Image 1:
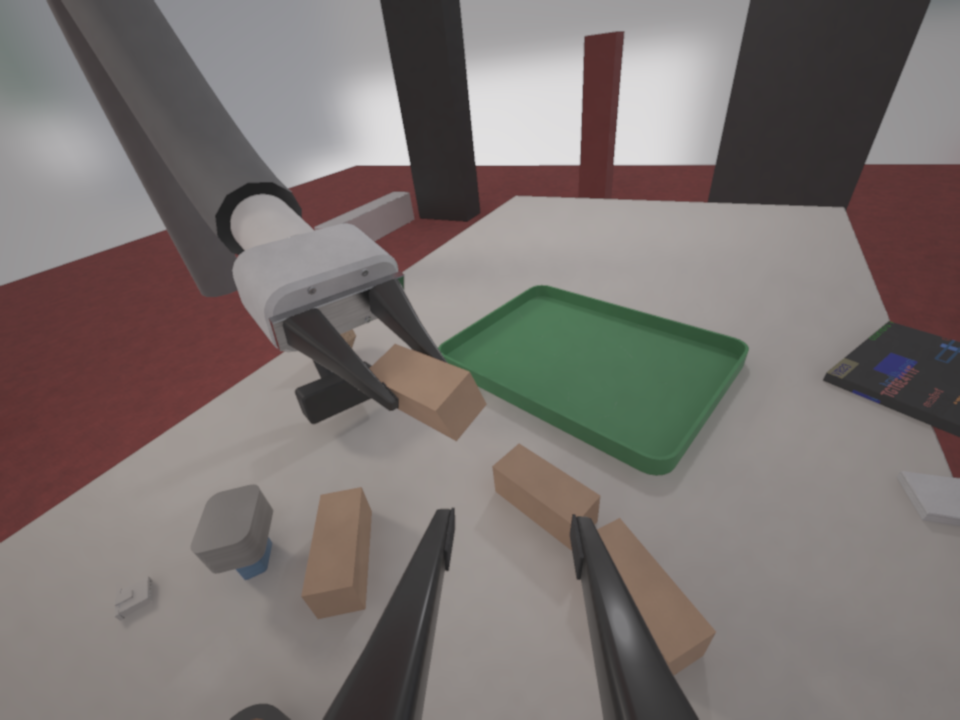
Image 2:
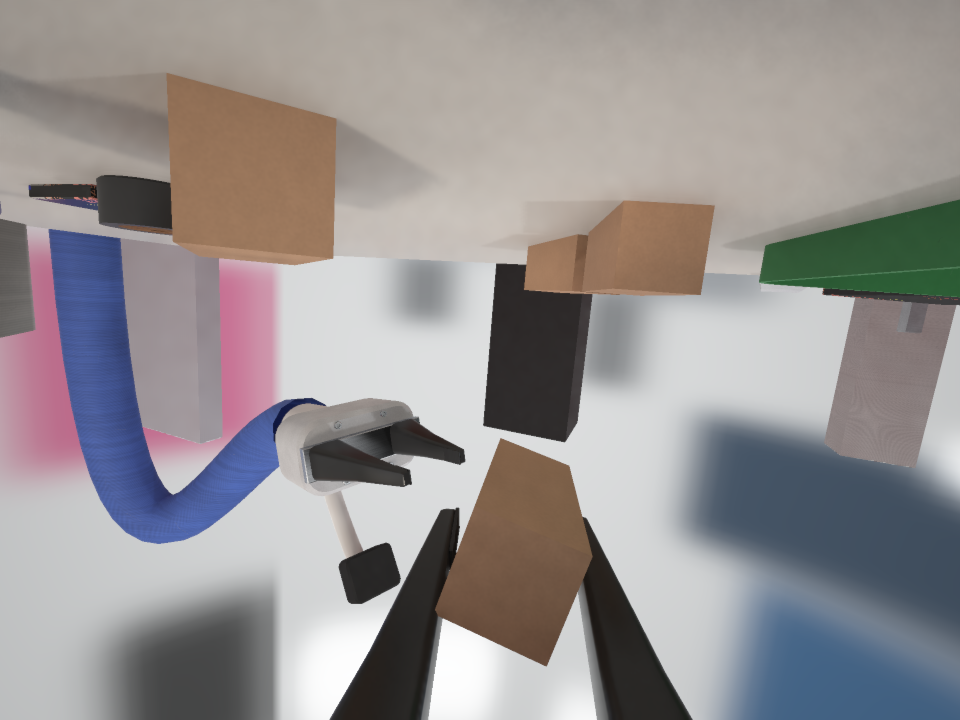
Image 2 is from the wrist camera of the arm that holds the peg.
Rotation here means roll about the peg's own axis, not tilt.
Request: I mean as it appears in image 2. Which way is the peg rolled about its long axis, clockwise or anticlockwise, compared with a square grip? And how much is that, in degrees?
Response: 18.7° clockwise

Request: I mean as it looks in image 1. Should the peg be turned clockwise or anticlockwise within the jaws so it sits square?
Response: Clockwise

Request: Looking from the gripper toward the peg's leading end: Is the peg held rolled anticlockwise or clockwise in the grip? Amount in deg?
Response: 18.7° clockwise
